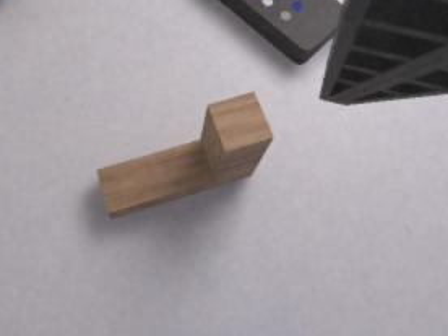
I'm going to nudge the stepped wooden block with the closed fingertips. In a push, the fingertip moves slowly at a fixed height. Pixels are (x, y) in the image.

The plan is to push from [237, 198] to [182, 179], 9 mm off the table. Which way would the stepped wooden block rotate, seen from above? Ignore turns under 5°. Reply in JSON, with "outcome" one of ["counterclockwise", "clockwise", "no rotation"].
{"outcome": "clockwise"}

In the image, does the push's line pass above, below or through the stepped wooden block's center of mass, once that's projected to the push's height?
Below it

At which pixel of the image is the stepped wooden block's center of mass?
[200, 158]

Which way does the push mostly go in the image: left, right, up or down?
left
